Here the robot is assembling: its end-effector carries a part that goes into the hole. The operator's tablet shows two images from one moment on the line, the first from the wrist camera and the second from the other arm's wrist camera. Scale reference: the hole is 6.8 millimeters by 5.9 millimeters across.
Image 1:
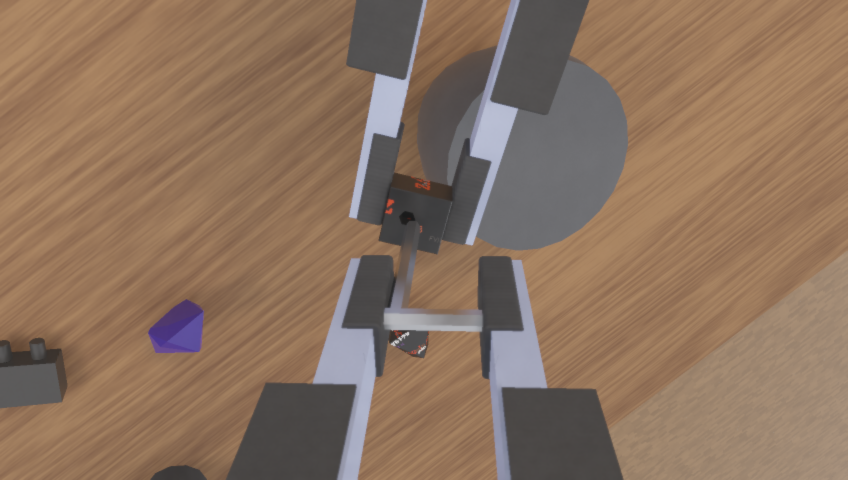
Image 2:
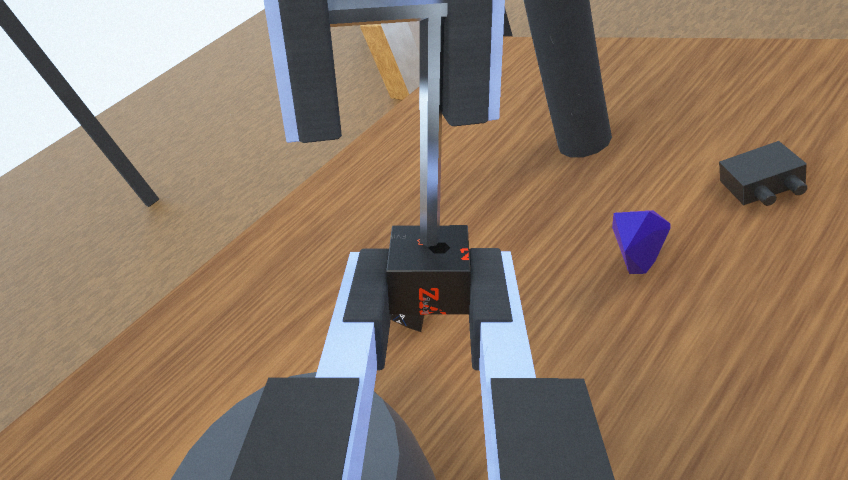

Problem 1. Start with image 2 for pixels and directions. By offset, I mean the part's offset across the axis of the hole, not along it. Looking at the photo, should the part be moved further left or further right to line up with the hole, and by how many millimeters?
Further right, 3.0 mm
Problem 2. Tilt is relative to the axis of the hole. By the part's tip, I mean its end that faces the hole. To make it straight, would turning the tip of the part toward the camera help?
Yes
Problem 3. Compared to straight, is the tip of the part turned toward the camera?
No
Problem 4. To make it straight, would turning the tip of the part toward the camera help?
Yes
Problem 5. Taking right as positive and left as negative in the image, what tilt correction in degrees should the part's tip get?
1.5°
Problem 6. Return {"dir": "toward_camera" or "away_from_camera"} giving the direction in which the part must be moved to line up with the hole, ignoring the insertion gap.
{"dir": "toward_camera"}
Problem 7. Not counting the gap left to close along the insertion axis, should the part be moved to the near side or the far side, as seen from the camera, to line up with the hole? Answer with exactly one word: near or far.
near
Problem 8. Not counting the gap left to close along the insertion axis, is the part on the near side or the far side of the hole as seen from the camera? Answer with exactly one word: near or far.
far
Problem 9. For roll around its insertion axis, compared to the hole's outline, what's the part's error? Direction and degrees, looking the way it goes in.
Counterclockwise 14.1°
